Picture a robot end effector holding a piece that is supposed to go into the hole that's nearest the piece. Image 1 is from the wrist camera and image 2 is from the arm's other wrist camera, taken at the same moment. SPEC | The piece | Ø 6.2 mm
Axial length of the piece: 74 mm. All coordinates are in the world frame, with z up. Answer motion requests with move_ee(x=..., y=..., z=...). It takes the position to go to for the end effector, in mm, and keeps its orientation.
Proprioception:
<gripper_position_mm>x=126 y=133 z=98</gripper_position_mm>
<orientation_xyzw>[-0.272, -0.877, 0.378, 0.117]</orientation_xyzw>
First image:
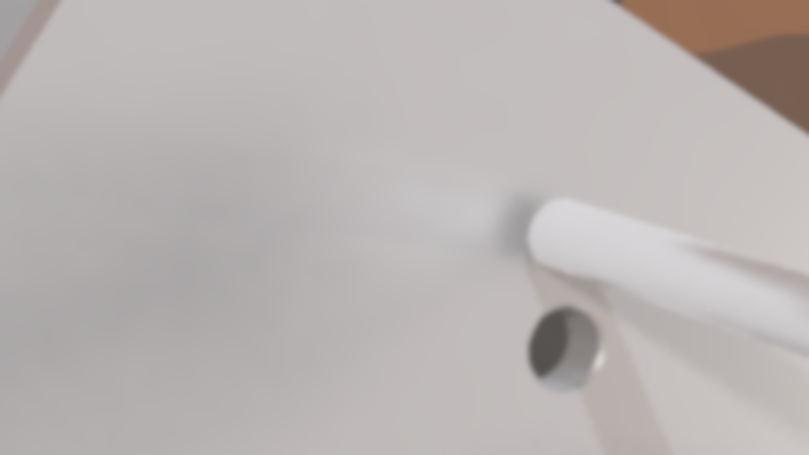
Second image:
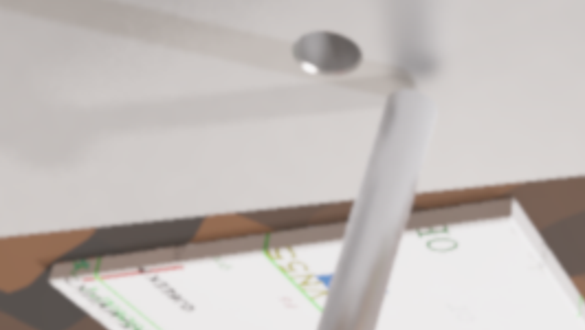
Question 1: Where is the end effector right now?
x=126 y=133 z=98

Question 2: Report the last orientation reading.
[-0.272, -0.877, 0.378, 0.117]

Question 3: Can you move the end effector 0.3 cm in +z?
move_ee(x=126, y=133, z=101)

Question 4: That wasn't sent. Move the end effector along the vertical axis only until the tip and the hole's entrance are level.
move_ee(x=126, y=133, z=95)
